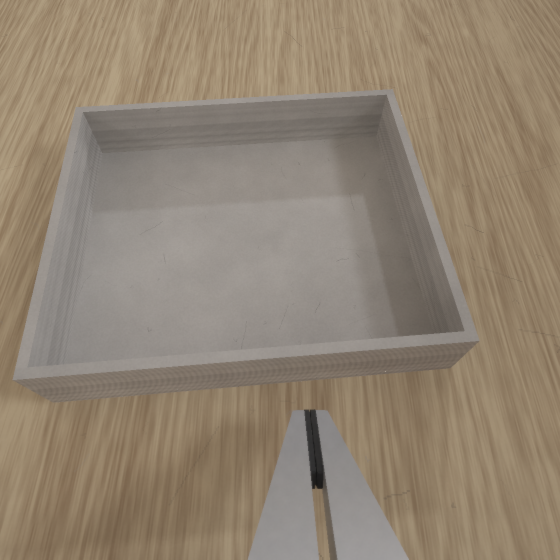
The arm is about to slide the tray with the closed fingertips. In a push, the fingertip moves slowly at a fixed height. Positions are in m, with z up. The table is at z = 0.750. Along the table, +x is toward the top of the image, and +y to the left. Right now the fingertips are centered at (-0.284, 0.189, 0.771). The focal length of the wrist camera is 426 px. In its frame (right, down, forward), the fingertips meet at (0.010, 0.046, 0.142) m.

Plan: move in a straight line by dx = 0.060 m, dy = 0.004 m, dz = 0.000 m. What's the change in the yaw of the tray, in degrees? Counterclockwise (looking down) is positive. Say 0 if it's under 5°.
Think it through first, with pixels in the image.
The push goes from (309, 416) to (294, 265).
In the image, it goes mostly up.
The center of mass is at (246, 233). Projected to the push's height, it's at (244, 216).
The push's line passes right of the center of mass.
Pushing up, right of the center of mass, turns it counterclockwise.
Answer: 7
